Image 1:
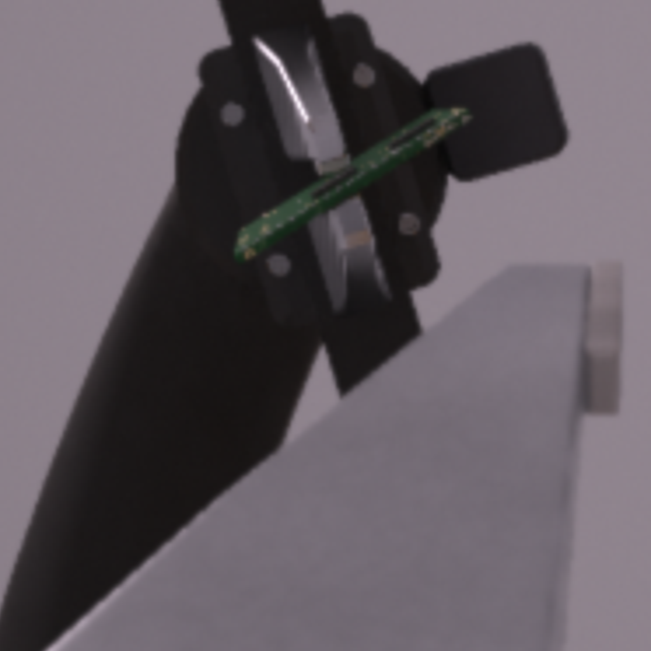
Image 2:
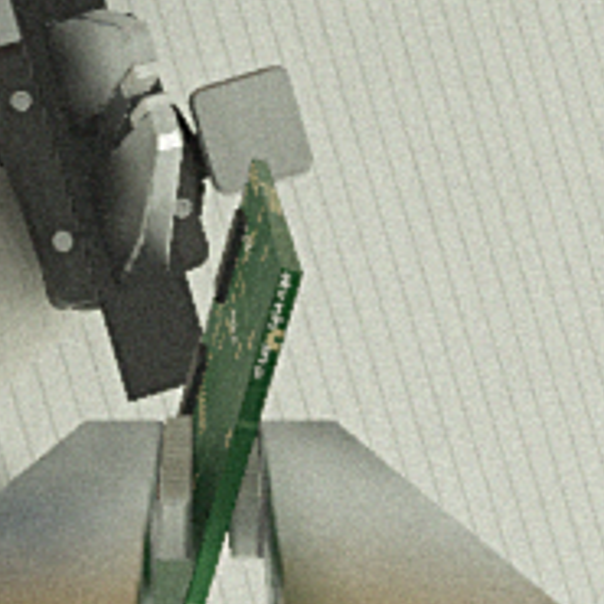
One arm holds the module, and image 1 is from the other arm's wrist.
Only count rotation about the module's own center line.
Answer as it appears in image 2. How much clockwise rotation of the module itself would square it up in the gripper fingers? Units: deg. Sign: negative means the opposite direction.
-15

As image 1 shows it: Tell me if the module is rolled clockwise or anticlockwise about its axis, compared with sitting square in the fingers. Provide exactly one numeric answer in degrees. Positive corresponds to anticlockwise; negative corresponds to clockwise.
15
